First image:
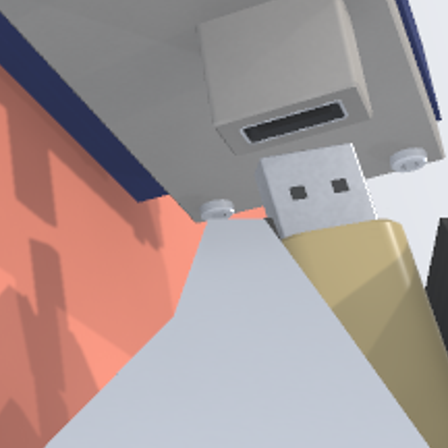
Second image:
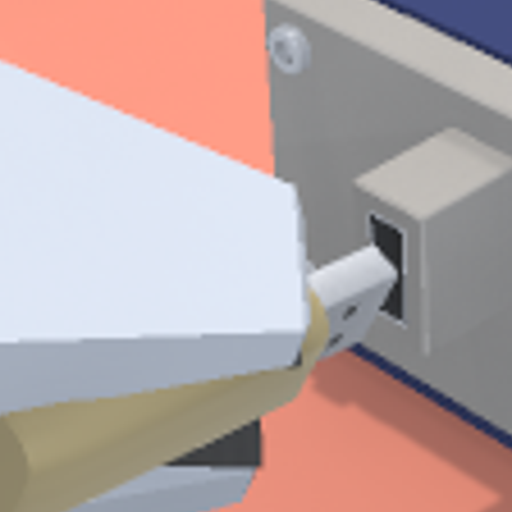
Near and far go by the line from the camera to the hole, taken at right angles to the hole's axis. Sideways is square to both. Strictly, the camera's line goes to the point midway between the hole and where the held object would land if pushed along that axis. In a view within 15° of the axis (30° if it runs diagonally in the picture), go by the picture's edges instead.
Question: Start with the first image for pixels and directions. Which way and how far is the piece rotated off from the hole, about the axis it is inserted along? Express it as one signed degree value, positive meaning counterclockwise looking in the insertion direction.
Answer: -25.4°
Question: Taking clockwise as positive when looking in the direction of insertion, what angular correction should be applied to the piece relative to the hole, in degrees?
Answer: -25.4°
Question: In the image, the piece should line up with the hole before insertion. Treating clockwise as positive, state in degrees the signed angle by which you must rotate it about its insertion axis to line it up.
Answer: -25.4°
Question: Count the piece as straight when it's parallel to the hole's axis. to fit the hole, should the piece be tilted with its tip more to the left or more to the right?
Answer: right
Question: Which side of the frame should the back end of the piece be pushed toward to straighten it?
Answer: Left
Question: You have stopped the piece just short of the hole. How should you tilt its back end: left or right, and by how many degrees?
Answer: Left, 5.6°
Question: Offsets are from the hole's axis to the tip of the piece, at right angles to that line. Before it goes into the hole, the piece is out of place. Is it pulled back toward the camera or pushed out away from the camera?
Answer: Pushed out
